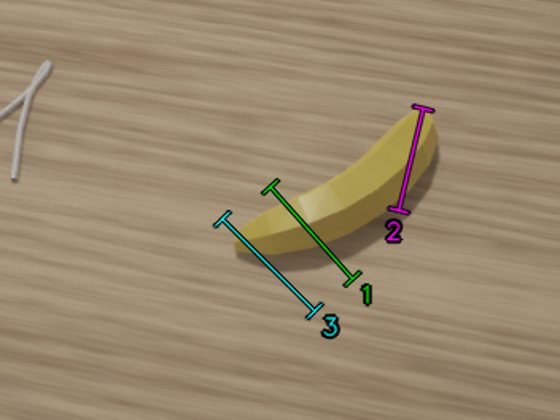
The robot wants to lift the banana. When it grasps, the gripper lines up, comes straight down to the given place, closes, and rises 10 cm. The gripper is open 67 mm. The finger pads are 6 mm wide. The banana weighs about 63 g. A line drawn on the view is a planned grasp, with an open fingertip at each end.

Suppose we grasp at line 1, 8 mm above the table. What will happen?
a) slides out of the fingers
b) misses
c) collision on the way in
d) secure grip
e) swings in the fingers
d
